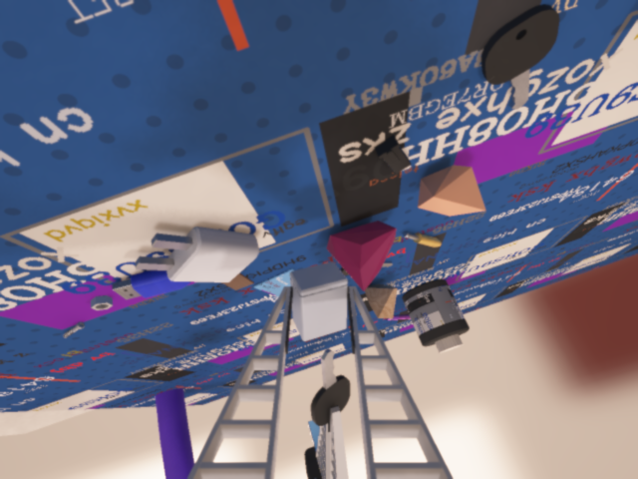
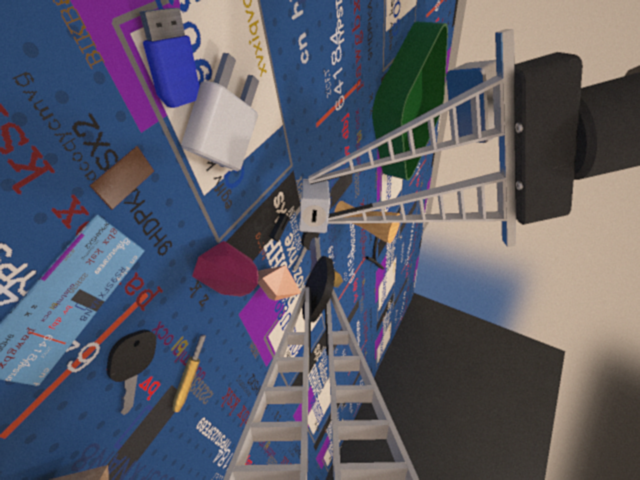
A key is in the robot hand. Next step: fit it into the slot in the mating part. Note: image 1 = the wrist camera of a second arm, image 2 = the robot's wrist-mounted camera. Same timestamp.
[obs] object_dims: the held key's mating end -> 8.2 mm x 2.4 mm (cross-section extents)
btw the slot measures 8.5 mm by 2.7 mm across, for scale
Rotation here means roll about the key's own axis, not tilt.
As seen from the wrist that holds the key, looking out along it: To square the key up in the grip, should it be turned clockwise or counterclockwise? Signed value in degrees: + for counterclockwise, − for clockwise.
25.1

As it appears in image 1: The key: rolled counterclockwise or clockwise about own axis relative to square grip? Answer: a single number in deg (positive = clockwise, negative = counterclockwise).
-25.1
